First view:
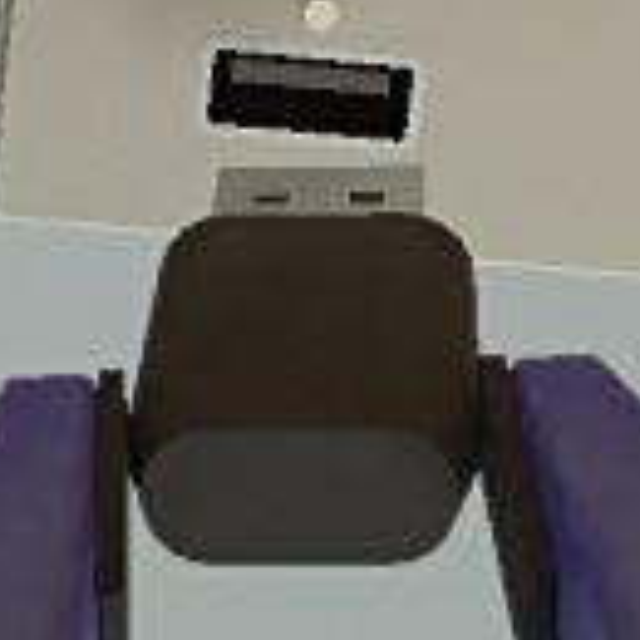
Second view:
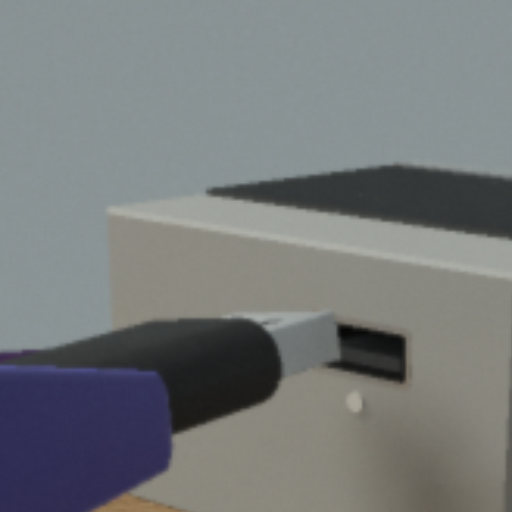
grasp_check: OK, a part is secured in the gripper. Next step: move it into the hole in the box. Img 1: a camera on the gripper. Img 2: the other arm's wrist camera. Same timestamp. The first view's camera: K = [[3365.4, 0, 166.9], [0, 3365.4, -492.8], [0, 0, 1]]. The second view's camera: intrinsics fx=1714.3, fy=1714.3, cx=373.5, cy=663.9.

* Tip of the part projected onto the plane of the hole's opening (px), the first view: (307, 142)
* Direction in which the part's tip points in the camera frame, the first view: [0.07, -0.13, 0.99]
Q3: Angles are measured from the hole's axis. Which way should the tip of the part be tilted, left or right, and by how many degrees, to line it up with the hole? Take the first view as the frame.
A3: Left, 6 degrees
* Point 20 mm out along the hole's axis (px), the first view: (341, 216)
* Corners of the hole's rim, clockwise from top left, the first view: (214, 48), (415, 67), (405, 142), (205, 123)
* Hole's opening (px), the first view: (310, 95)
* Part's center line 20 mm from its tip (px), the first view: (312, 333)
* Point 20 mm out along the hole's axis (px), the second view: (215, 385)
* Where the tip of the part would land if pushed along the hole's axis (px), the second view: (356, 320)
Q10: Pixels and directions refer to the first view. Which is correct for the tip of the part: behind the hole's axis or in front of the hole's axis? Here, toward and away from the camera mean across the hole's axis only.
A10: Behind
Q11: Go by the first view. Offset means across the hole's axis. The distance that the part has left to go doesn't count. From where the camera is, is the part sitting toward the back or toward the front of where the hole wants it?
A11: back
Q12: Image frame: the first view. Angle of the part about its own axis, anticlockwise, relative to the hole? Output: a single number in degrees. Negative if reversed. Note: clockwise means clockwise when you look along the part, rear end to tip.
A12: 9
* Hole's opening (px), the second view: (358, 350)
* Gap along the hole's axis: 10.2 mm
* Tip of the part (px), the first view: (322, 202)
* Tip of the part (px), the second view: (287, 336)
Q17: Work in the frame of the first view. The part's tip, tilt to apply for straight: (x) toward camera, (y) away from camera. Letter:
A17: x
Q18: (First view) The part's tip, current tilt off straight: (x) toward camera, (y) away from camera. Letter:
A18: y
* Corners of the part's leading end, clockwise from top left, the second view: (233, 313), (336, 310), (342, 359), (240, 360)
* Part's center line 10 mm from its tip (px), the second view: (221, 356)
